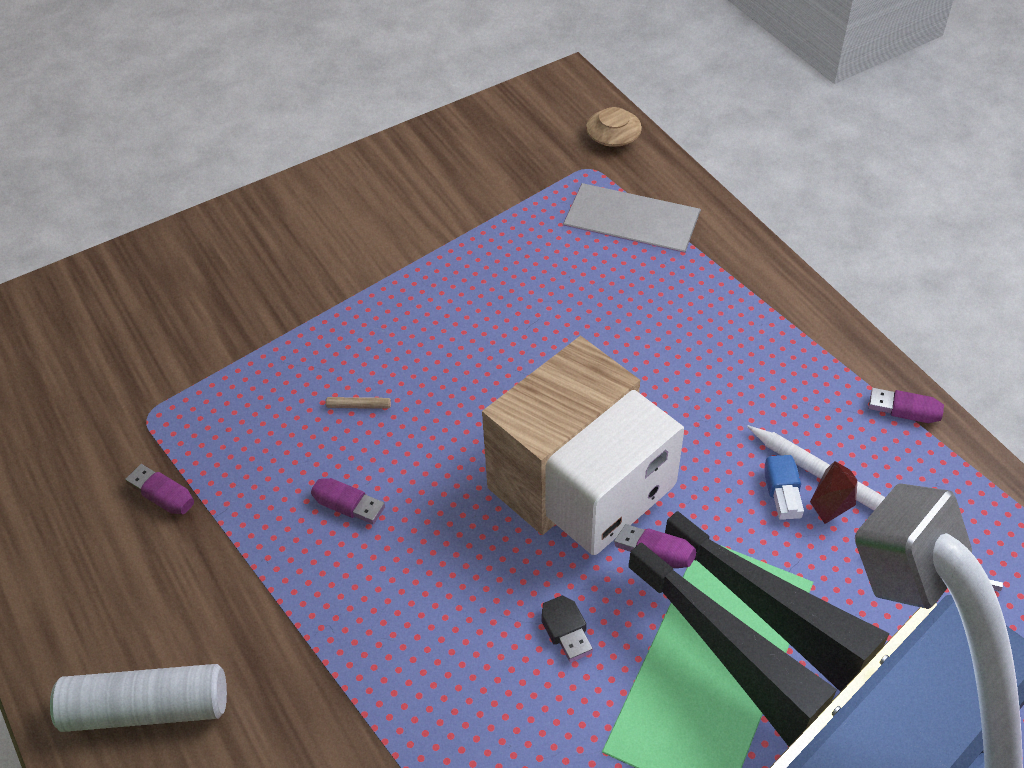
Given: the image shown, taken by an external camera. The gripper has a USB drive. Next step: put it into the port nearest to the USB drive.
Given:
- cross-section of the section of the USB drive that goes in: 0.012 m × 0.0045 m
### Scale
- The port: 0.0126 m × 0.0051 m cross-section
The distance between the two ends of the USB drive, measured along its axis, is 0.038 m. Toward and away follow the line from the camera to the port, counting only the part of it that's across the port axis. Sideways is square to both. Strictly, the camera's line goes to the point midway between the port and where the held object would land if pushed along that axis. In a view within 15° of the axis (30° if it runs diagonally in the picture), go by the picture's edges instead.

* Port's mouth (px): (611, 528)
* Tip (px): (620, 535)
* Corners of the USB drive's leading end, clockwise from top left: (625, 523), (626, 529), (615, 547), (613, 540)
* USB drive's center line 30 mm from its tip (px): (676, 552)
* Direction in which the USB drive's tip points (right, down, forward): [-0.84, -0.21, 0.50]
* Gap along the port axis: 5.5 mm
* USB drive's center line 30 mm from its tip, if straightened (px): (667, 574)
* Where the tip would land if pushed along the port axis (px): (611, 528)
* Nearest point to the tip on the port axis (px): (620, 535)
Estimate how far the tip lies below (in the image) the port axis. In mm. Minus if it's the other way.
0.0
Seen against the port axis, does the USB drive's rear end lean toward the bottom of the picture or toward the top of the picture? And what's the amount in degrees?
Up, 20.6°
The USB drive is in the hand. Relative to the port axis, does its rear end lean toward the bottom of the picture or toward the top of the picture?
Up
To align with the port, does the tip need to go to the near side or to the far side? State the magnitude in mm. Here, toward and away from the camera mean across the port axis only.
Near side, 0.2 mm
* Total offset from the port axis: 0.2 mm
